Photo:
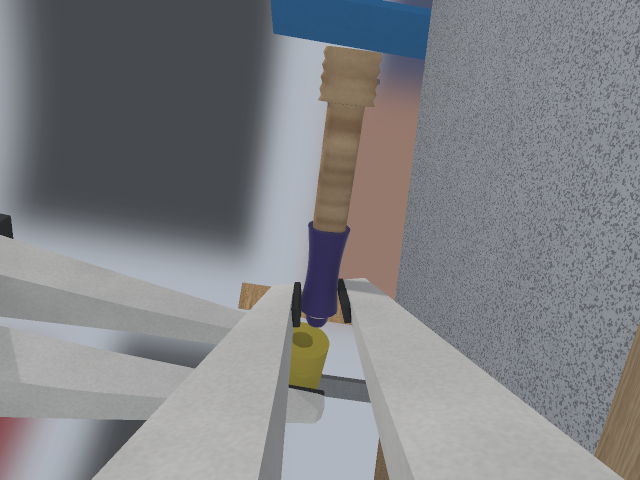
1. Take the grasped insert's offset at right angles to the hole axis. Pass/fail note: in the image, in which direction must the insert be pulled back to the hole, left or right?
Left
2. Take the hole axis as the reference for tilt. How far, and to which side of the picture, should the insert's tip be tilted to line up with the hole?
5° to the left
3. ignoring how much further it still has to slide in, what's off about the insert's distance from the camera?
it's too far
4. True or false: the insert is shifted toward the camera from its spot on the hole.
False
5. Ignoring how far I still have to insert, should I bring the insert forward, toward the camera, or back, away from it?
I should bring it forward.
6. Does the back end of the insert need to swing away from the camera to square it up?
No
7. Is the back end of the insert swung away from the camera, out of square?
Yes
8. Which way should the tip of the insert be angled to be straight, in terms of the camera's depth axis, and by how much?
Away from the camera, 3°
